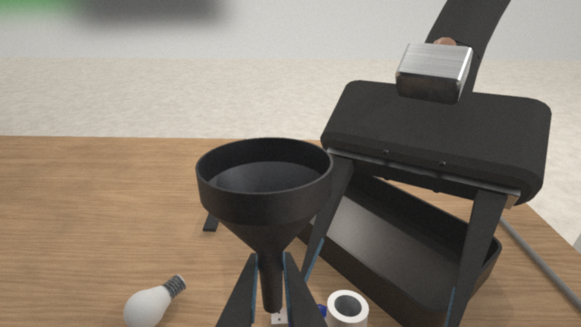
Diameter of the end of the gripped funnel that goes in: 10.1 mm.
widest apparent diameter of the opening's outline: 29 px
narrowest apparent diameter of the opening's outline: 21 px
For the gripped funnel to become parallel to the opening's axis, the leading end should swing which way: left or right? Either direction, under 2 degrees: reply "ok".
ok
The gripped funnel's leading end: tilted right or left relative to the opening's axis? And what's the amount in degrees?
right, 1 degree
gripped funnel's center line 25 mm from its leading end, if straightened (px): [272, 256]
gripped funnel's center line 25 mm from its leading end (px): [270, 258]
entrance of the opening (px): [347, 305]
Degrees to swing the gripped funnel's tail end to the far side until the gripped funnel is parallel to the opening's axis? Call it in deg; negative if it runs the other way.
3
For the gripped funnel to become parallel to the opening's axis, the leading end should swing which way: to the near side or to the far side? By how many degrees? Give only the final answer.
near side, 3 degrees
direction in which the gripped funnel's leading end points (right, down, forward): [0.02, 0.90, 0.43]
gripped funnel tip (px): [272, 305]
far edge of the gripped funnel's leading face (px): [274, 297]
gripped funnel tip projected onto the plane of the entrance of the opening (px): [272, 306]
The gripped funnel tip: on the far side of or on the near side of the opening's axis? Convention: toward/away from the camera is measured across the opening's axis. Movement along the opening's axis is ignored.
near side
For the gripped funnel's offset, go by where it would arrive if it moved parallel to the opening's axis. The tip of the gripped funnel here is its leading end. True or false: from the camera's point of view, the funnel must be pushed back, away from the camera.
True
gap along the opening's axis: 0.9 mm
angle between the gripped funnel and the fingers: 74 degrees
